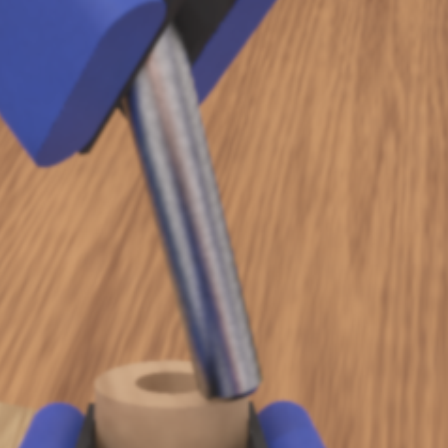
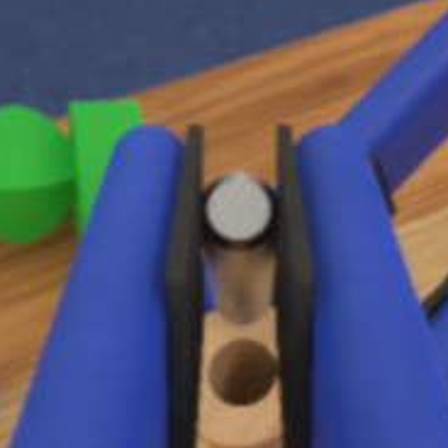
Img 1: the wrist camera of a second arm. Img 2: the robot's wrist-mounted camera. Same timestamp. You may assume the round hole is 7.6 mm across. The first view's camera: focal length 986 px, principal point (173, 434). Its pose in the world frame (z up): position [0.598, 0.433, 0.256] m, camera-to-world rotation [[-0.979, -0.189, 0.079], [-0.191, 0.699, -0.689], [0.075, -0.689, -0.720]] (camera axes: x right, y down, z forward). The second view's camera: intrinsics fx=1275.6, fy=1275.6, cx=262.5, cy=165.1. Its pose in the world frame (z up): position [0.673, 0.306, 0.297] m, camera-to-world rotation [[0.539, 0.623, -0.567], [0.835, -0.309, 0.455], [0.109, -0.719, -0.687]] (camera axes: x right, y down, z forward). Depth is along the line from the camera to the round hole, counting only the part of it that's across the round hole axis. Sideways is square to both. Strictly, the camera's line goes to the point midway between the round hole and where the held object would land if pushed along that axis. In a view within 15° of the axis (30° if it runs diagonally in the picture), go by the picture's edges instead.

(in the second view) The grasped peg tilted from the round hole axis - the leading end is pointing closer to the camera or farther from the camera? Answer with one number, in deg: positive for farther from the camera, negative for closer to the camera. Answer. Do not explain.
14.3

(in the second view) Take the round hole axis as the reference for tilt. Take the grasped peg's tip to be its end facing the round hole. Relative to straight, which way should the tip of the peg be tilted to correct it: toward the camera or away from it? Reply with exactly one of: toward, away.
toward

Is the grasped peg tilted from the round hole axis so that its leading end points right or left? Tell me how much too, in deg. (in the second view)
left, 3.6 deg

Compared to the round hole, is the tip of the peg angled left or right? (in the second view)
Left.

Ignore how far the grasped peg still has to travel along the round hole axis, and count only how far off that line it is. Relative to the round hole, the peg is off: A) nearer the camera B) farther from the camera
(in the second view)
B
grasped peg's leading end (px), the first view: (233, 393)
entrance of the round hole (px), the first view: (171, 382)
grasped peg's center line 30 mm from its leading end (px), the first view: (153, 73)
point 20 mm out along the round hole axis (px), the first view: (172, 182)
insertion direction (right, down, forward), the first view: [0.00, 0.94, 0.35]
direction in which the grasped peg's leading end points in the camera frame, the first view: [0.25, 0.91, 0.34]
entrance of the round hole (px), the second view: (242, 372)
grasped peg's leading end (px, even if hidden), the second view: (242, 298)
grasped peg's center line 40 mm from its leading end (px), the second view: (239, 217)
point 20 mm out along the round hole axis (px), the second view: (203, 312)
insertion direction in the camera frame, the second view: [0.17, 0.43, 0.89]
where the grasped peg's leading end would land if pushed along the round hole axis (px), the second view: (243, 300)
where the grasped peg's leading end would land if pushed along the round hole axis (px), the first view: (233, 400)
